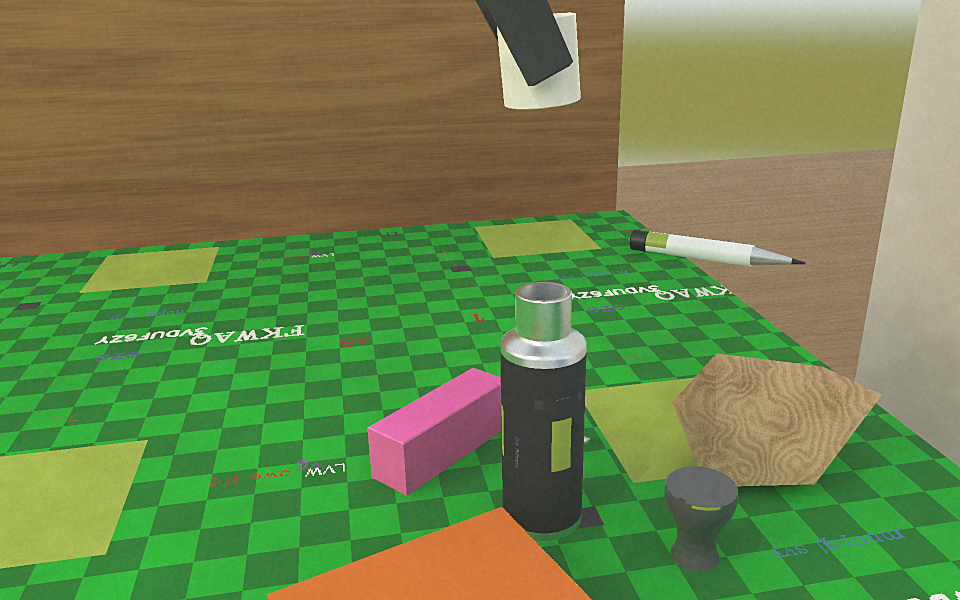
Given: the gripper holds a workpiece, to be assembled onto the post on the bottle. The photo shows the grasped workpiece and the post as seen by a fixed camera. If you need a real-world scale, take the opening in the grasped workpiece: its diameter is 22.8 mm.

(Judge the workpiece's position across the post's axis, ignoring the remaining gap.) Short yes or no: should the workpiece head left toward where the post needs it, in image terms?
No
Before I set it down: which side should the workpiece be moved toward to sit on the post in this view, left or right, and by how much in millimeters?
Right, 1.0 millimeters
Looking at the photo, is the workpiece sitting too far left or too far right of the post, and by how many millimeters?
Too far left, 1.0 mm
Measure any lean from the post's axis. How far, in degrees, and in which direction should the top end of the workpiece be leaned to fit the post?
4.8° to the right
